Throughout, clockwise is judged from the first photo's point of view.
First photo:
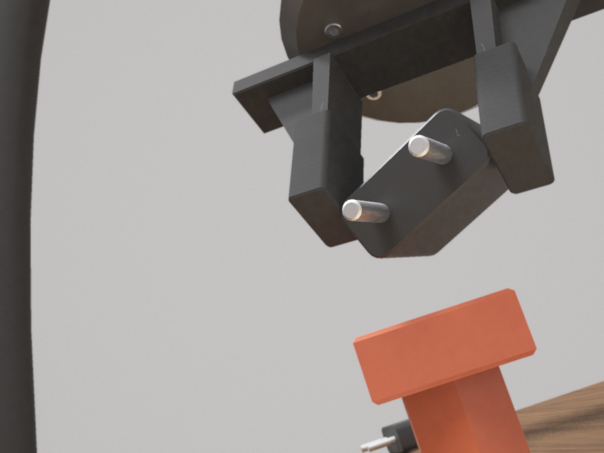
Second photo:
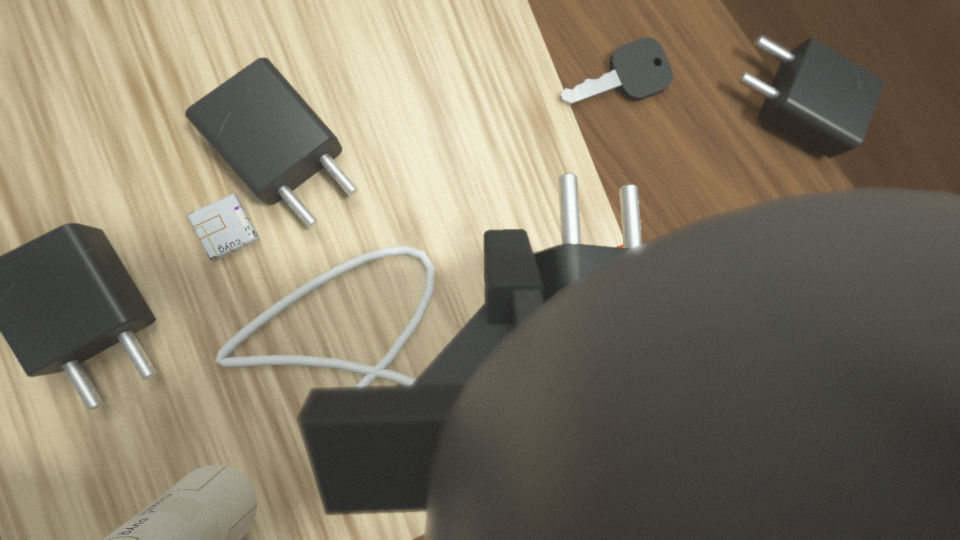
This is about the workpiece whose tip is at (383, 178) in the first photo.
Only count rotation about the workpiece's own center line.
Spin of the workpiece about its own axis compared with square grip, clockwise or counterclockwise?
Counterclockwise
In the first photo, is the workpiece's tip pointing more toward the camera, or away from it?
Toward
